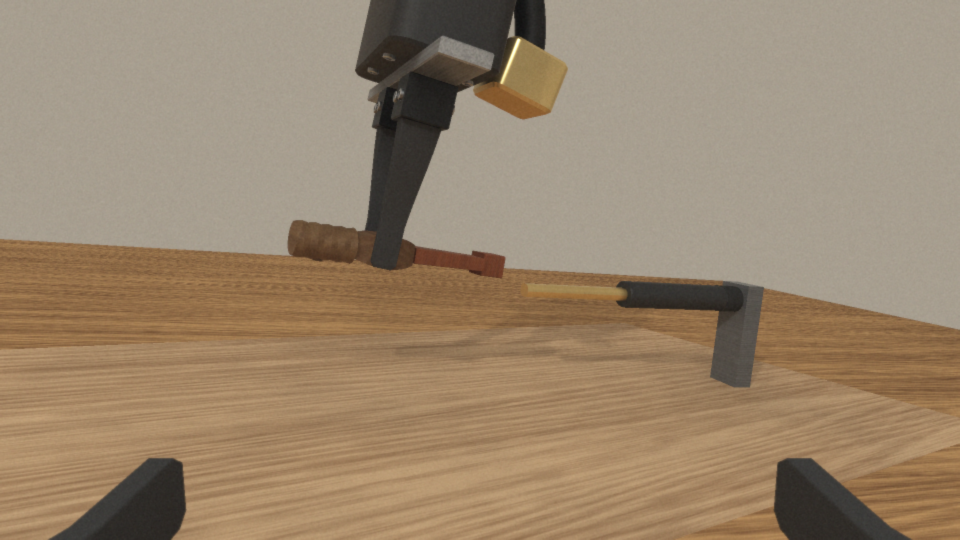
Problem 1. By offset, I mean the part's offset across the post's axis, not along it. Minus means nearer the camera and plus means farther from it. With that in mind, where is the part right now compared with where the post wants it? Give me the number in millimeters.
+5.0 mm
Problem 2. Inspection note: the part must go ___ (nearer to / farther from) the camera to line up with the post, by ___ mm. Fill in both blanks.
Nearer to, 5.0 mm
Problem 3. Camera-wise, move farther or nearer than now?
Nearer
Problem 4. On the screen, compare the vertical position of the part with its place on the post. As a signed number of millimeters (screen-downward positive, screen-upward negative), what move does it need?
+10.8 mm
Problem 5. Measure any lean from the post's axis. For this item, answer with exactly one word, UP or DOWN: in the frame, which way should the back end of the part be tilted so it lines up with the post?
DOWN
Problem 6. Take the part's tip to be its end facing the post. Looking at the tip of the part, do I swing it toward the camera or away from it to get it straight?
Toward
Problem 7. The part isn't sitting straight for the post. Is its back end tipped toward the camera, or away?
Toward
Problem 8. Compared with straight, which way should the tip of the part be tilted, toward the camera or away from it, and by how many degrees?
Toward the camera, 8°
